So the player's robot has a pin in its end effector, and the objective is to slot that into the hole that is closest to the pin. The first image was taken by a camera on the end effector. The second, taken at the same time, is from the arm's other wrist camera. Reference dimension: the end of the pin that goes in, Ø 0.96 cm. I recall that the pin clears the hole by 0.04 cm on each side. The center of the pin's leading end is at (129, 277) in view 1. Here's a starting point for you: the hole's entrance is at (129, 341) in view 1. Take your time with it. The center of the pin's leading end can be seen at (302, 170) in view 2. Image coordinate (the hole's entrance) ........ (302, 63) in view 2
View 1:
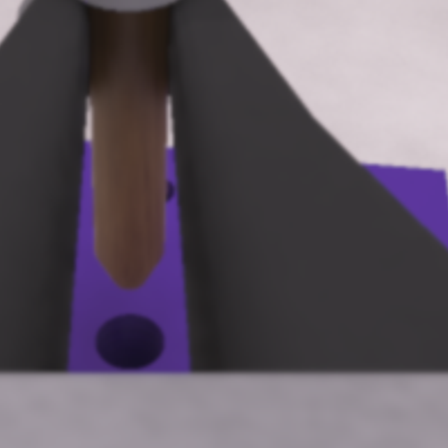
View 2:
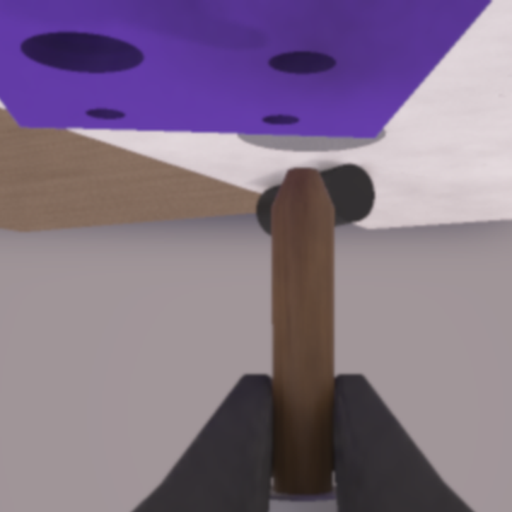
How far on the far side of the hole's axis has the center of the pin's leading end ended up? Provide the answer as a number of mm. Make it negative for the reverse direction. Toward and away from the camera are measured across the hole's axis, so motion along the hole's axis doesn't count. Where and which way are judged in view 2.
-2.9
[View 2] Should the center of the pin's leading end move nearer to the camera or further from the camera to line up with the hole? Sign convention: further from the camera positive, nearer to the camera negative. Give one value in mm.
2.9
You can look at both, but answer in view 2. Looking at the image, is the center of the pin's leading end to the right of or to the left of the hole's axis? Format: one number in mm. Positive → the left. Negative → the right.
0.0
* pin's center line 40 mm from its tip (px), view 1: (129, 42)
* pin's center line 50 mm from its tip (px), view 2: (303, 495)
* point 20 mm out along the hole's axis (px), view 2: (302, 194)
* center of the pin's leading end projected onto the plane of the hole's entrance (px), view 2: (302, 56)
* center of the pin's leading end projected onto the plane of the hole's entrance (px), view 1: (129, 356)
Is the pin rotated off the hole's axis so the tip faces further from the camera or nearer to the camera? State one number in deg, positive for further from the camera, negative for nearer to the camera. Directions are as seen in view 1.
0
